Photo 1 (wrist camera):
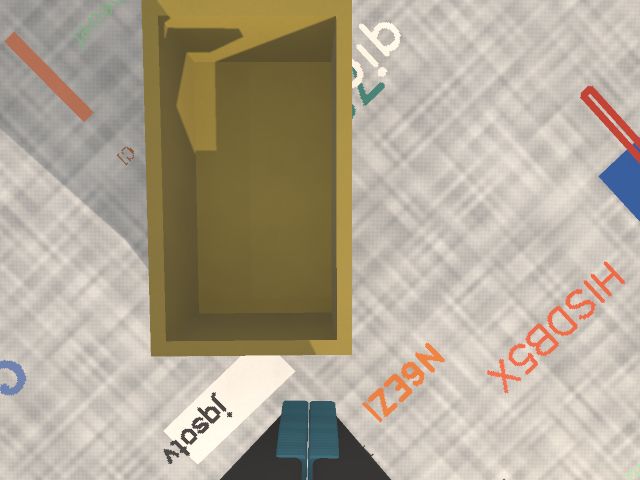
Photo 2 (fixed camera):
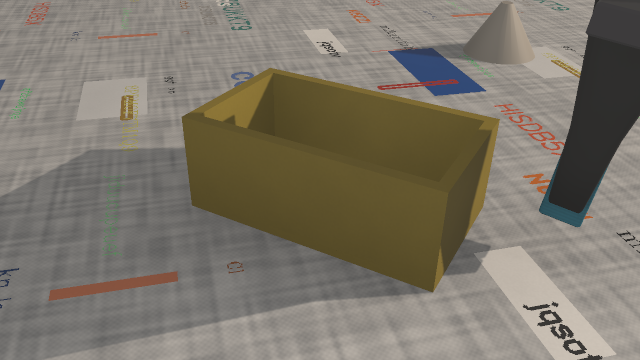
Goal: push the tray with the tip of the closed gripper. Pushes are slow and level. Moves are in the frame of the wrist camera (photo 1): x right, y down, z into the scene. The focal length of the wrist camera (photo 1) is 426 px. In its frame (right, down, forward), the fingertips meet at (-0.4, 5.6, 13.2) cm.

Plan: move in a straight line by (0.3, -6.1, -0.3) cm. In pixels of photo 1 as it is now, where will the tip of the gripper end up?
(317, 222)

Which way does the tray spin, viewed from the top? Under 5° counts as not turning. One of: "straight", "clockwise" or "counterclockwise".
counterclockwise

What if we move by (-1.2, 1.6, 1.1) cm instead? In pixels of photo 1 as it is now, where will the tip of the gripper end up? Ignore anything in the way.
(272, 453)
